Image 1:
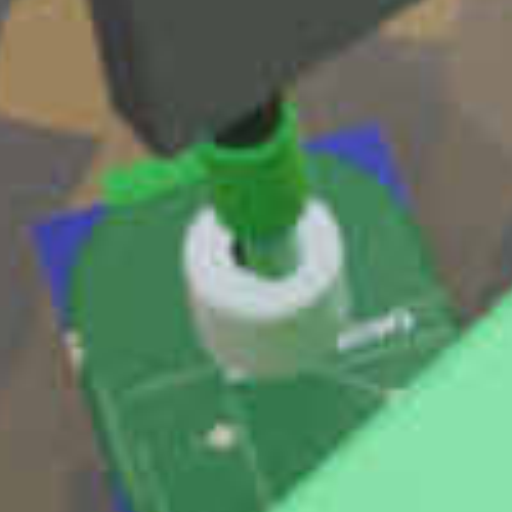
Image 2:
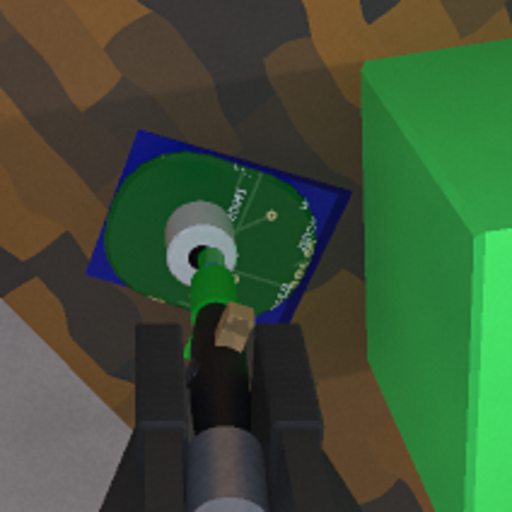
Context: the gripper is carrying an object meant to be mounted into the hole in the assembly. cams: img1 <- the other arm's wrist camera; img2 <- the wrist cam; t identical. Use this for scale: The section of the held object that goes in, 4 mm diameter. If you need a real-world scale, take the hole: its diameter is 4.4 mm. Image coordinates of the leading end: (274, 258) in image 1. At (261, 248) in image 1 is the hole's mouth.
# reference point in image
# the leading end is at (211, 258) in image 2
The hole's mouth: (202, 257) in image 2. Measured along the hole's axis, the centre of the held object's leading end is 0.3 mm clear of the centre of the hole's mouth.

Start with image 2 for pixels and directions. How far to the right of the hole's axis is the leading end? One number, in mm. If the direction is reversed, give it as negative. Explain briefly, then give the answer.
Leading end at (211, 258), hole at (202, 257)
Gap along the axis ≈ 0.3 mm
Pushed straight in, it lands at (211, 257)
Its miss has a component of 9.2 px to the right
Scale that way ≈ 6.54 px/mm
Offset = 9.2 / 6.54 = 1.4 mm
So: 1.4

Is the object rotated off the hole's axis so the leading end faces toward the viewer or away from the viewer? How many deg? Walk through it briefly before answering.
Leading end at (211, 258)
50 mm back along its center line: (224, 460)
If it were straight, that would be at (234, 451)
The difference has a component of 7.6 px away from the viewer
At about 6.73 px/mm, that's 7.6 / 6.73 = 1.1 mm
Its back end leans asin(1.1 / 50) = 1° that way, so its leading end points toward the viewer
So: toward, 1°
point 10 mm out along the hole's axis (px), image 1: (248, 170)
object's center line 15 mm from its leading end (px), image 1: (247, 139)
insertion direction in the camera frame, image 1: [0.04, 0.49, 0.87]
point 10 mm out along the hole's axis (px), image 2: (205, 289)
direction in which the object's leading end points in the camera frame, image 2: [0.02, -0.56, 0.83]
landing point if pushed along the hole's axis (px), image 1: (274, 261)
